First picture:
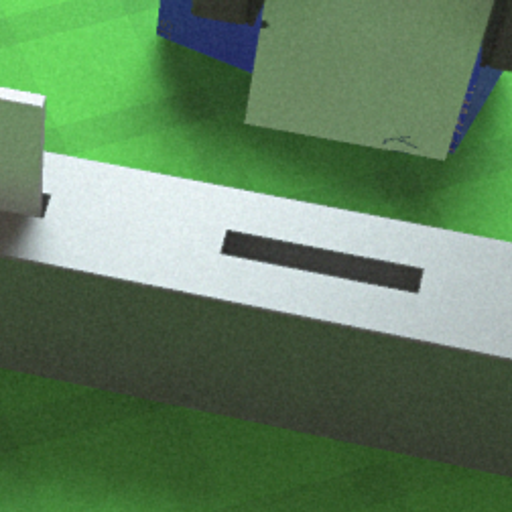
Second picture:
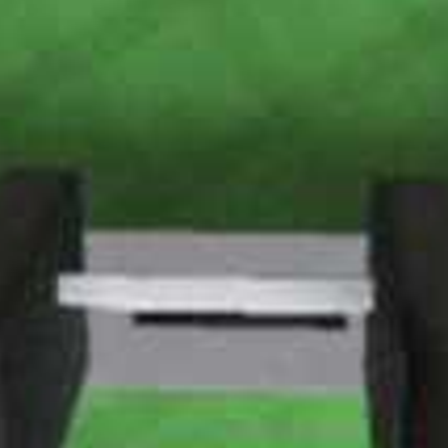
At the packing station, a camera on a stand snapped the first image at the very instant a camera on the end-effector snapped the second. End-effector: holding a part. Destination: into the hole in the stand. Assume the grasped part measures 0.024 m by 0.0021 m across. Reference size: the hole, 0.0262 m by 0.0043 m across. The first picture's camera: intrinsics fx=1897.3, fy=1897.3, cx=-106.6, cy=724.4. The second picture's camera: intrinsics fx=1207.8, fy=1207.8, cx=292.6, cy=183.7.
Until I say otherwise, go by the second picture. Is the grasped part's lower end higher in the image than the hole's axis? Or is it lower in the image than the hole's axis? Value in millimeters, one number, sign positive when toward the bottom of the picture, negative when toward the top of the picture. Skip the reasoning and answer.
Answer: -0.7
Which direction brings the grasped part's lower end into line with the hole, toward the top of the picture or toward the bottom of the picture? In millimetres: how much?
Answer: Down, 0.7 mm
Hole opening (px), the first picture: (321, 261)
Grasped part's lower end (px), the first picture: (345, 136)
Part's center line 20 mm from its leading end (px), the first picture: (375, 7)
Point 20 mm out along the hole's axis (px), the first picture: (348, 154)
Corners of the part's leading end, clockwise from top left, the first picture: (248, 111), (447, 148), (444, 161), (244, 124)
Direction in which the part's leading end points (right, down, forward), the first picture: [0.05, 0.43, 0.90]
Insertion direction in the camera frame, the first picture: [0.04, 0.43, 0.90]
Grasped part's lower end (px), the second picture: (236, 300)
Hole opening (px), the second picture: (240, 310)
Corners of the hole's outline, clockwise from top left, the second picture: (132, 290), (348, 294), (348, 330), (131, 326)
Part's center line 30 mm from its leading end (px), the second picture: (218, 291)
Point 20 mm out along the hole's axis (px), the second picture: (230, 307)
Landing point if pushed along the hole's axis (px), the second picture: (247, 305)
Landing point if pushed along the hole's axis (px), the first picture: (314, 263)
